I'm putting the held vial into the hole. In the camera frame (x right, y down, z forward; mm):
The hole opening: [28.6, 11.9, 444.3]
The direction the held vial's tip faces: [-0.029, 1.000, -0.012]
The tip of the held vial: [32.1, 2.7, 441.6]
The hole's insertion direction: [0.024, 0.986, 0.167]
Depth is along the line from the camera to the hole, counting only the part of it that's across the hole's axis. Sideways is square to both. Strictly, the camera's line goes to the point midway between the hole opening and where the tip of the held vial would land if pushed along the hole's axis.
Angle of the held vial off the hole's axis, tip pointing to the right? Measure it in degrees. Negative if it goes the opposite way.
-2
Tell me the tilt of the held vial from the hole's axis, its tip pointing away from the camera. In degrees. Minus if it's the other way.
-10
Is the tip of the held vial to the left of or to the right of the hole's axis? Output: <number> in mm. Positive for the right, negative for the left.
3.8
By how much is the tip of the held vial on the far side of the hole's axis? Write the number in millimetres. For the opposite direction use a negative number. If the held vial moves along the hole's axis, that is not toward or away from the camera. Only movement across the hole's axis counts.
-0.8
